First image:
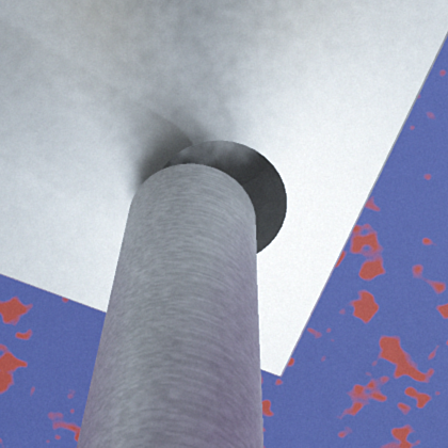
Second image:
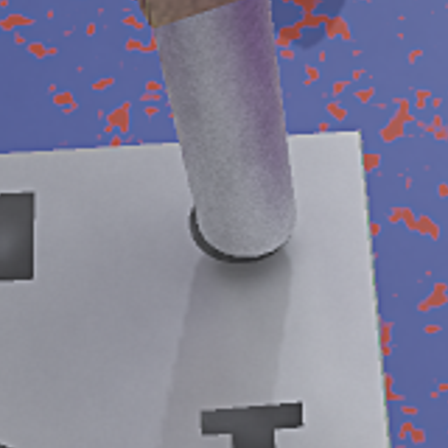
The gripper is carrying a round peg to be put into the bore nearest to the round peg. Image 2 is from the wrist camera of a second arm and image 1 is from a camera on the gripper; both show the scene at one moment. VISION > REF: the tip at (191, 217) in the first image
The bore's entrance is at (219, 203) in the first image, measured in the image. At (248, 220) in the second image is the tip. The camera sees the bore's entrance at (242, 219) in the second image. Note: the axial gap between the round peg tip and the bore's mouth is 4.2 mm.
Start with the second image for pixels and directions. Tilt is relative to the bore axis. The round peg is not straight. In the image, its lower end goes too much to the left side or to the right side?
left
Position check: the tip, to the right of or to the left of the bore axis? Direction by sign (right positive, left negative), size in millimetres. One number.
+1.0
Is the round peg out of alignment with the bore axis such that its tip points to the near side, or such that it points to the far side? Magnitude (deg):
far side, 1°
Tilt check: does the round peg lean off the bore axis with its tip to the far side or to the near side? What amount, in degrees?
far side, 1°
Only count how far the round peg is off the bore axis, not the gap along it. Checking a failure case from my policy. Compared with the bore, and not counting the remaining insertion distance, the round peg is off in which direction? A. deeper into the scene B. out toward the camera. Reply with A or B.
B
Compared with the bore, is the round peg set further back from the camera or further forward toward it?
Further forward
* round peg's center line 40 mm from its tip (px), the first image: (173, 416)
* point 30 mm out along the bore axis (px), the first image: (219, 324)
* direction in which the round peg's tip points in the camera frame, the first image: [0.09, -0.32, 0.94]
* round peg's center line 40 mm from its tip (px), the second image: (218, 55)
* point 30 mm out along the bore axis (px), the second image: (214, 103)
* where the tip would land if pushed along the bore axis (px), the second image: (251, 234)
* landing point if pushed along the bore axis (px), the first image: (192, 204)
